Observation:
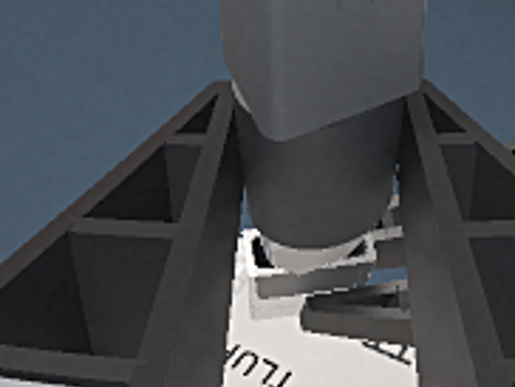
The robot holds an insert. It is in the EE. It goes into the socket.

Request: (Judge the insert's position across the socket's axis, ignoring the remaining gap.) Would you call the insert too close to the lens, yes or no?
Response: Yes
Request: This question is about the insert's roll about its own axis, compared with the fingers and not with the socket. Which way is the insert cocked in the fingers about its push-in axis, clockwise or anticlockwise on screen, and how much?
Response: anticlockwise, 25°
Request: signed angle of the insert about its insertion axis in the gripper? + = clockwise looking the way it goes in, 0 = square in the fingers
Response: -25°
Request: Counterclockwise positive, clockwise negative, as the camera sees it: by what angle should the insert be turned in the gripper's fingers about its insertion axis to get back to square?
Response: -25°
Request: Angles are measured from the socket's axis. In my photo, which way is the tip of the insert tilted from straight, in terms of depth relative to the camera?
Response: Toward the camera
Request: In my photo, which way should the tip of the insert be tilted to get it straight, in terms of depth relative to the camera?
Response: Away from the camera
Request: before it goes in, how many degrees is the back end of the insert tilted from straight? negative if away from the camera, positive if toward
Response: -8°
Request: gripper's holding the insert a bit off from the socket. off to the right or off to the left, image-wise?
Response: to the right
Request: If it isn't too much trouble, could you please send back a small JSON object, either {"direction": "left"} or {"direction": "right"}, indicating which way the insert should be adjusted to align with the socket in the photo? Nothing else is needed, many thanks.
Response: {"direction": "left"}
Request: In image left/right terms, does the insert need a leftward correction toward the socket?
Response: Yes
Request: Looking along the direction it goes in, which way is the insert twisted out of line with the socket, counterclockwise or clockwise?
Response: It's twisted 15° counterclockwise out of line.
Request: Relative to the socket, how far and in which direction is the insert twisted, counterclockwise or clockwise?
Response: It's twisted 15° counterclockwise.
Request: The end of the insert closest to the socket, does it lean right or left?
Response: It leans right.
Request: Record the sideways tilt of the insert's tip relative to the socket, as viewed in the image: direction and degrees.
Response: Right, 4°
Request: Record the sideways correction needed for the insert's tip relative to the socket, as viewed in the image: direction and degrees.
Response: Left, 4°
